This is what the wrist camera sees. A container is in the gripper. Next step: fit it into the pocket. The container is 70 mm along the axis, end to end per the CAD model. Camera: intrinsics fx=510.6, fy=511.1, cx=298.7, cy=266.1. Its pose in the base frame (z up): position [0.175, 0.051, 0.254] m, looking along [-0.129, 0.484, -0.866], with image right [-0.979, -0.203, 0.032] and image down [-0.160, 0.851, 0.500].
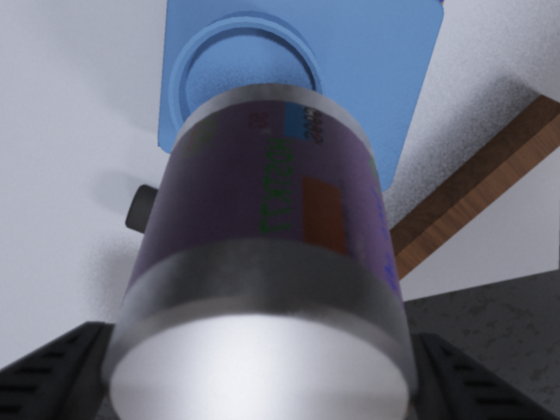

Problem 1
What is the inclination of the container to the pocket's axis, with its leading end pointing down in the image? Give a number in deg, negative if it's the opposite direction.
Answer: -15
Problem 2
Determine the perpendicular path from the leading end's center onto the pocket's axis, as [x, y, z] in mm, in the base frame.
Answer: [11.4, 1.3, 0.0]
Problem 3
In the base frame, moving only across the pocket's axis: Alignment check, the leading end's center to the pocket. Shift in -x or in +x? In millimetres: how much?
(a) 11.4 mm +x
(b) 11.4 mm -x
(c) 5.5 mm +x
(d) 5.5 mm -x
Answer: a
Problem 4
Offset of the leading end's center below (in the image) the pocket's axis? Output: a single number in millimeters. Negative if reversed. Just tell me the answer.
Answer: +1.0
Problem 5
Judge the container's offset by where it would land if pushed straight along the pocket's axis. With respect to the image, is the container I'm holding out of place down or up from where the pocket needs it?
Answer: down
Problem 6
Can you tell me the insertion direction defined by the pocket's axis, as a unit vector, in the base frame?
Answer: [0.00, 0.00, -1.00]
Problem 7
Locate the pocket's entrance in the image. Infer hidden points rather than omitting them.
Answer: (248, 104)
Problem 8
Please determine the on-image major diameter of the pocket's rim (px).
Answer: 145 px
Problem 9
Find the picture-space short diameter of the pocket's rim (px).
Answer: 138 px
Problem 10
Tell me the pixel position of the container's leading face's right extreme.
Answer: (367, 177)
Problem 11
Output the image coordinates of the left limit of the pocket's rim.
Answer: (178, 104)
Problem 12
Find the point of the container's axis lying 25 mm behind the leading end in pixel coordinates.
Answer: (270, 237)
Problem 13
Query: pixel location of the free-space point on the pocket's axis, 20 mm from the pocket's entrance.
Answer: (245, 116)
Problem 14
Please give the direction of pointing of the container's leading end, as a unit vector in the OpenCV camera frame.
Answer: [0.00, -0.71, 0.71]
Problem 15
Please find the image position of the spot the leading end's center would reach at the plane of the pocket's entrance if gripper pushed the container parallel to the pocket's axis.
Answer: (276, 106)
